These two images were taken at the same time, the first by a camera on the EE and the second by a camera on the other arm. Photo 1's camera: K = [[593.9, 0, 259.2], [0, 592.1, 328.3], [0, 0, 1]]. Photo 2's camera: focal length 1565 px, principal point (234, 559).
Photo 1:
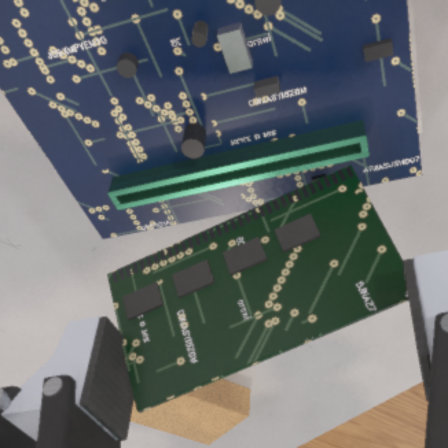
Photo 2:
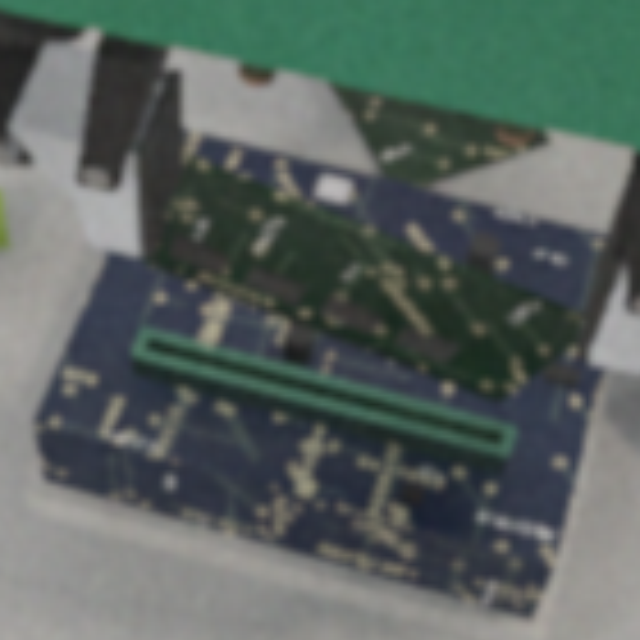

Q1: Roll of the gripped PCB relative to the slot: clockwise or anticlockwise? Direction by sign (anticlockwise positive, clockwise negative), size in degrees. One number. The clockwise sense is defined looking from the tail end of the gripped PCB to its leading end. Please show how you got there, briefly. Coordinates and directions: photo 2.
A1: Across its leading end, its midline runs from (150, 263) to (492, 397)
Matched to the slot, that would run from (152, 259) to (491, 402)
So it's rolled about 2° anticlockwise
So: 2
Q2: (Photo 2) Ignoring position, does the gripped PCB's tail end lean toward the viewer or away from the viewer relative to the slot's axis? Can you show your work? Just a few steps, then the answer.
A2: Leading end at (324, 331)
30 mm back along its center line: (376, 269)
If it were straight, that would be at (336, 223)
The difference has a component of 34.6 px toward the viewer
At about 4.93 px/mm, that's 34.6 / 4.93 = 7.0 mm
Its tail end leans asin(7.0 / 30) = 13° that way, so its leading end points away from the viewer
So: Toward
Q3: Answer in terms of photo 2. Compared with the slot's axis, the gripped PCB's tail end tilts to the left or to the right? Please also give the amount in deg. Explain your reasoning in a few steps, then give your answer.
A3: Leading end at (324, 331)
30 mm back along its center line: (376, 269)
If it were straight, that would be at (336, 223)
The difference has a component of 44.6 px to the right
At about 6.2 px/mm, that's 44.6 / 6.2 = 7.2 mm
Its tail end leans asin(7.2 / 30) = 14° that way, so its leading end points to the left
So: Right, 14 degrees
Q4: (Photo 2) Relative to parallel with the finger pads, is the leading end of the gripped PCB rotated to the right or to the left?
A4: Left
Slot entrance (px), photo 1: (233, 175)
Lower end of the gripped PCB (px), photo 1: (226, 221)
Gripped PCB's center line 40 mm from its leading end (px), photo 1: (274, 350)
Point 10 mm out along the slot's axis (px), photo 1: (231, 199)
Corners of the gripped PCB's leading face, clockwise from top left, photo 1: (111, 271), (345, 166), (346, 170), (114, 274)
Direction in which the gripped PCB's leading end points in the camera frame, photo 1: [-0.29, -0.82, 0.49]
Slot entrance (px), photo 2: (321, 390)
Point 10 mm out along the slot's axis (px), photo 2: (325, 360)
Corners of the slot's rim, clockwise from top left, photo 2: (147, 336), (506, 432), (502, 446), (142, 349)
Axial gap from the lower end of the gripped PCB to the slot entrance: 18.7 mm
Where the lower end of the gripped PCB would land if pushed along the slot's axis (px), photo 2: (318, 389)
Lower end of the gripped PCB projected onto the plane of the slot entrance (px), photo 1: (230, 175)
